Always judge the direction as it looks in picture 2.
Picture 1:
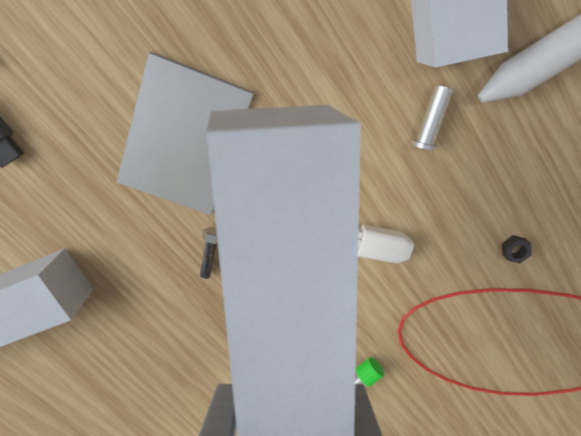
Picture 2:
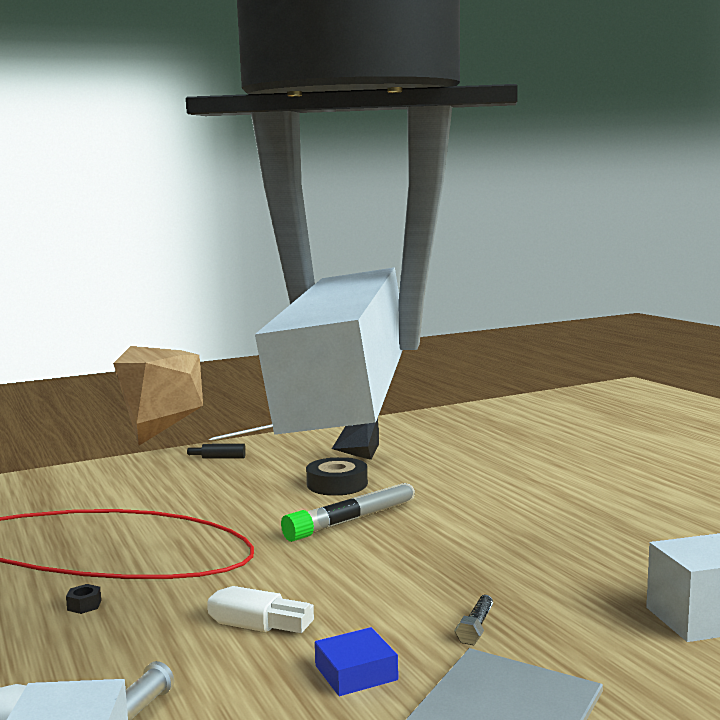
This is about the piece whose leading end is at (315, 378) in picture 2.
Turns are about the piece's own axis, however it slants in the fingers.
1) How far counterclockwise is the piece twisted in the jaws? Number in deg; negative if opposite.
8
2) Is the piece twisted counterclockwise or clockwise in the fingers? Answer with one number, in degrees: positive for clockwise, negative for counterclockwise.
-8
